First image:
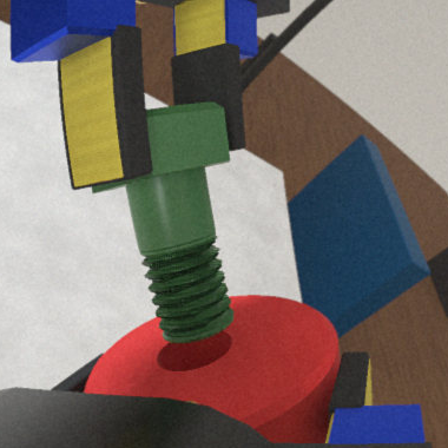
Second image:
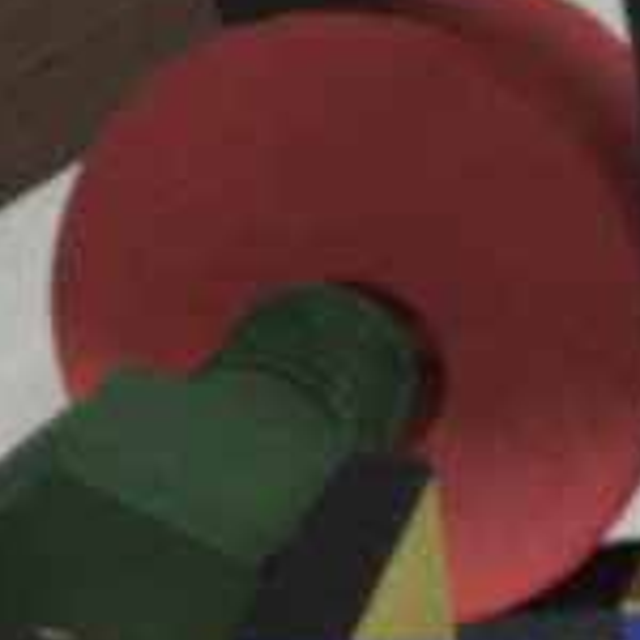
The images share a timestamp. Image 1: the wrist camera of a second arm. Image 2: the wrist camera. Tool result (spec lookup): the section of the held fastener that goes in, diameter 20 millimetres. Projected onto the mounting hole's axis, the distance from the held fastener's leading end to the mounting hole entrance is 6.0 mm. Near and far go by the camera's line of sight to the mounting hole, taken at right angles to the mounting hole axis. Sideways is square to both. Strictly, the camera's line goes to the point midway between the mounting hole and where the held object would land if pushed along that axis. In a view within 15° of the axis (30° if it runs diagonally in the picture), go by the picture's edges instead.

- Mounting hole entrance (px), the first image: [194, 348]
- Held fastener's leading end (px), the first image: [198, 327]
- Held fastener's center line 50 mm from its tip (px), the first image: [157, 126]
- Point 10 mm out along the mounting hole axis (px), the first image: [184, 314]
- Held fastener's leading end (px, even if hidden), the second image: [326, 368]
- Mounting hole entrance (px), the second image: [350, 374]
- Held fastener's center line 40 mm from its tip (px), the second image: [173, 574]
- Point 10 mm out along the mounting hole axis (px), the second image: [326, 409]
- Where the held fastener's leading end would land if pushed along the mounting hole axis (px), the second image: [340, 348]
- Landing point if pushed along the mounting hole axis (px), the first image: [204, 348]

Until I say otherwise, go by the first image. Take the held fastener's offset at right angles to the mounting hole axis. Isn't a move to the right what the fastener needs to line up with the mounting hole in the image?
No

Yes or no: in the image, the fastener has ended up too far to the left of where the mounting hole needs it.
No

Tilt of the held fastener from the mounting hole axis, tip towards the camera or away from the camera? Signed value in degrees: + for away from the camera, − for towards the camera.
-5

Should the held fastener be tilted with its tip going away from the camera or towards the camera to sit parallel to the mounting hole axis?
Away

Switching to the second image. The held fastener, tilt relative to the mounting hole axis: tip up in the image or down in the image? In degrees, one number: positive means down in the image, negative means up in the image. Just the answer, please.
-3

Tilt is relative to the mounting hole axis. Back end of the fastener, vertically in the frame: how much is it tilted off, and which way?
3°, down
